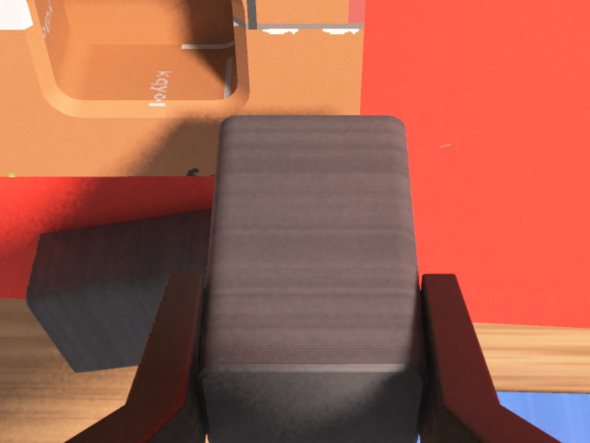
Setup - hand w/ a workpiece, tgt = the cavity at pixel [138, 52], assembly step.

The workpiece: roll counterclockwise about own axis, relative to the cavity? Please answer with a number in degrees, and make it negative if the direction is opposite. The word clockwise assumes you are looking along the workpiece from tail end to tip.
0

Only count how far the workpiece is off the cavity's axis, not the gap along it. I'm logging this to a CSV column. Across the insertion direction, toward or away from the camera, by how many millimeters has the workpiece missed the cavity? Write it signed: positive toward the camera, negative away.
-6.9

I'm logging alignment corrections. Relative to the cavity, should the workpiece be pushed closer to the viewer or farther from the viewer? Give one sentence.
It should be pushed closer to the viewer.
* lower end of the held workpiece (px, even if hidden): (312, 164)
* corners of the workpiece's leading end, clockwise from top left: (222, 115), (402, 115), (394, 207), (231, 207)
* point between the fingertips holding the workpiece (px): (312, 330)
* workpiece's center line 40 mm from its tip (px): (312, 398)
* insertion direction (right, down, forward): [0.00, -0.80, 0.60]
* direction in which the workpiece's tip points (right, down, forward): [0.00, -0.80, 0.60]

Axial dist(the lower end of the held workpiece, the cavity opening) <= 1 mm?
no
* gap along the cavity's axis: 11.7 mm
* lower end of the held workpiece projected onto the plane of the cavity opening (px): (312, 109)
